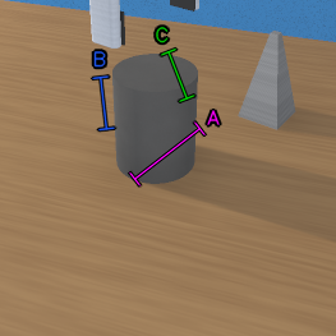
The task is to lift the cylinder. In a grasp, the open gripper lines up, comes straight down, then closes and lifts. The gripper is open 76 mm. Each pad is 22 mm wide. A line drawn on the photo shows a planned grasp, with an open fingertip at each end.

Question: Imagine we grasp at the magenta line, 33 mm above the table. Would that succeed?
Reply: No
